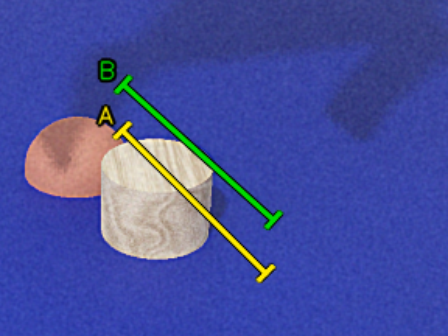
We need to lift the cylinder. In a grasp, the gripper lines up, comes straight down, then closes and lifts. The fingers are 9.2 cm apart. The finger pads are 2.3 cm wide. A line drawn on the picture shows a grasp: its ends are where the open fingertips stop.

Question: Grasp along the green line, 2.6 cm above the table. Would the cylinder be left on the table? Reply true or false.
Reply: true
